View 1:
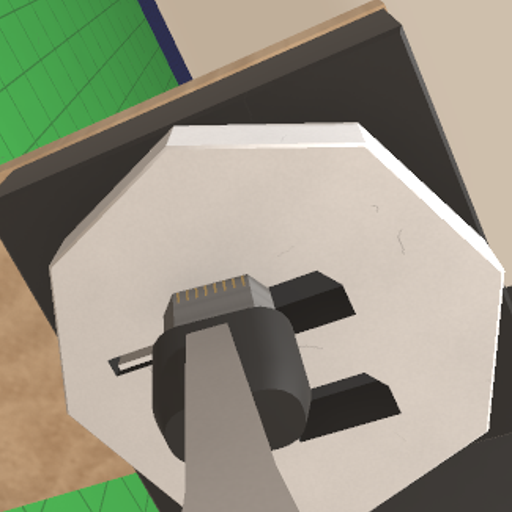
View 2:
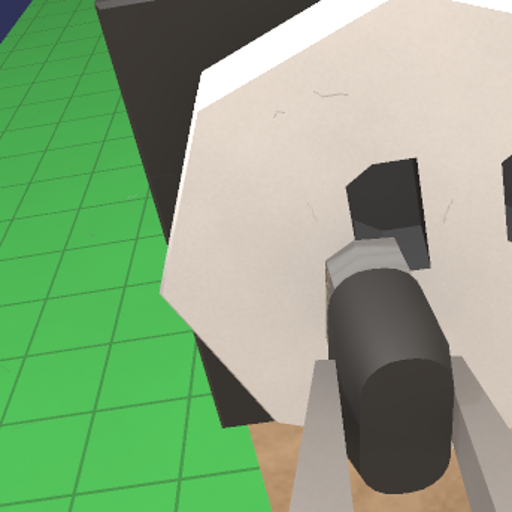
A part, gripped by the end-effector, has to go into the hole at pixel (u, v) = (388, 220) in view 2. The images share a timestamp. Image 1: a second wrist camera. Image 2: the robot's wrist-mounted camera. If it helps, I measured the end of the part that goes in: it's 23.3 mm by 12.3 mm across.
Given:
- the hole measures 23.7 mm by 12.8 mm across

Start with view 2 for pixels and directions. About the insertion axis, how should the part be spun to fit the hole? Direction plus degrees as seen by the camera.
CCW 9°
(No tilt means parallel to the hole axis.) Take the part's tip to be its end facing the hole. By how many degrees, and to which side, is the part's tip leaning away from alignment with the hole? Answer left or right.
8 degrees, left
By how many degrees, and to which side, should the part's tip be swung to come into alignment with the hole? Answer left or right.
8 degrees, right
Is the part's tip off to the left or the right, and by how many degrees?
The left, 8°
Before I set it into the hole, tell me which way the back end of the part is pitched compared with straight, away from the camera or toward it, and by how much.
Toward the camera by 6°
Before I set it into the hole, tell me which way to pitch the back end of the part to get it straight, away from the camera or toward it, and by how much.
Away from the camera by 6°
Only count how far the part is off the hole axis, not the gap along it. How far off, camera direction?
14.1 mm too far from the camera.
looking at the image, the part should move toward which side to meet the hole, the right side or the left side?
the right side
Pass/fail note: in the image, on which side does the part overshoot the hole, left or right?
Left
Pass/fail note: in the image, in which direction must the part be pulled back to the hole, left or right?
Right
